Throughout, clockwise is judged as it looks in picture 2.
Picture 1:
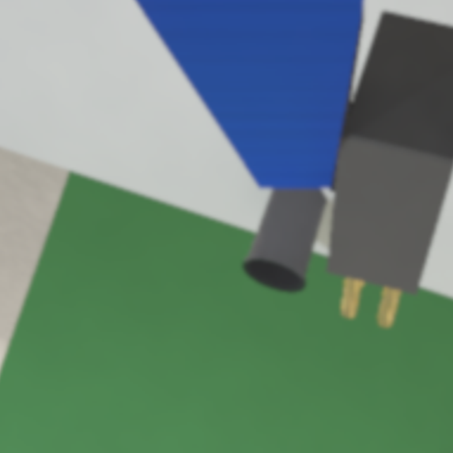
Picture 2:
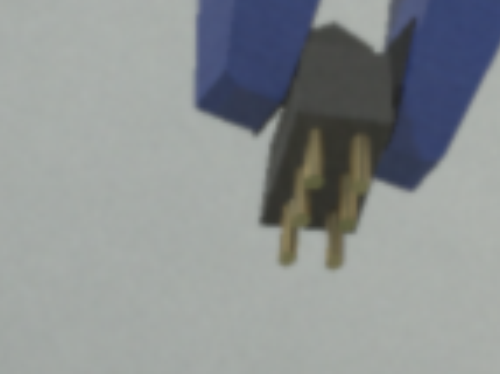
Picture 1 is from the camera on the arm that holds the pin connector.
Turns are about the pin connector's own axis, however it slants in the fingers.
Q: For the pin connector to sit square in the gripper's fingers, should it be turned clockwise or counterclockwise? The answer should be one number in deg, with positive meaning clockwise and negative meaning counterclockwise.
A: 16
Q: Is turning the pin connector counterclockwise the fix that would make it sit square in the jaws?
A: No
